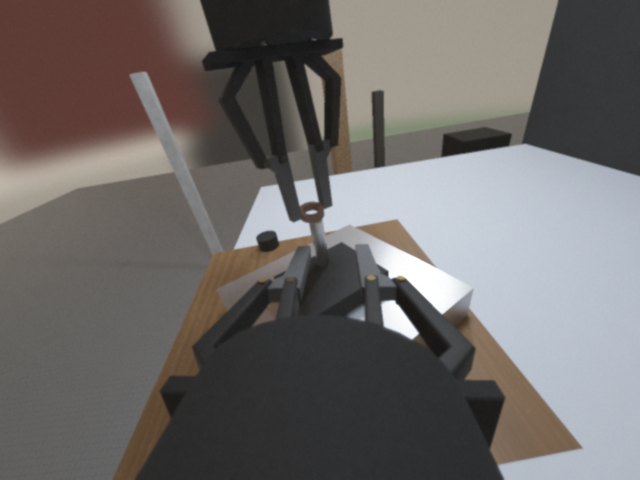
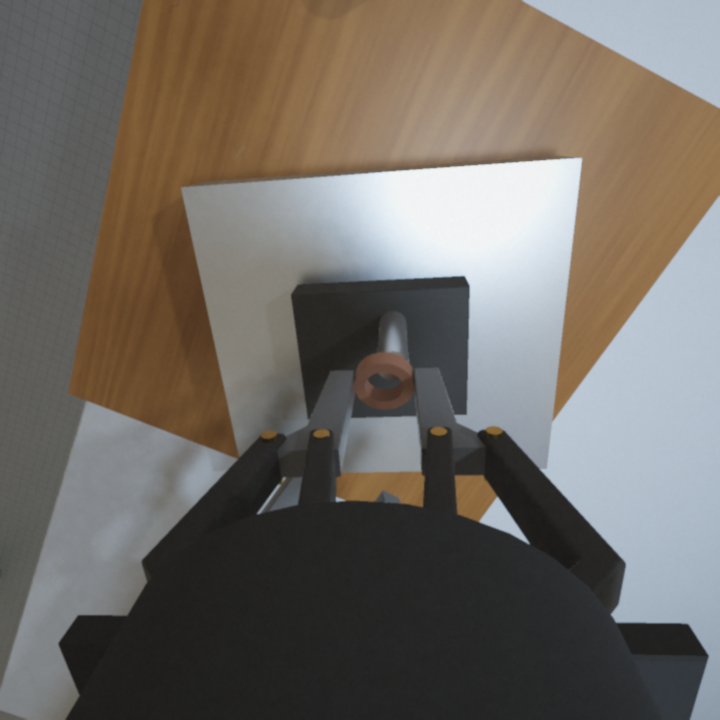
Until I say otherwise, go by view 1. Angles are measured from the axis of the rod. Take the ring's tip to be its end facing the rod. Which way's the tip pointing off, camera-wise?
Away from the camera.
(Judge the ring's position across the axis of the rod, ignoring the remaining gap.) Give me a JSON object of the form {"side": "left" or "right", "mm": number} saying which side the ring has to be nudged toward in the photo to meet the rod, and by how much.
{"side": "right", "mm": 3}
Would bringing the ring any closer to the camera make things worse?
Yes
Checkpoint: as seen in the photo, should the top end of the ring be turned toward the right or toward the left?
left
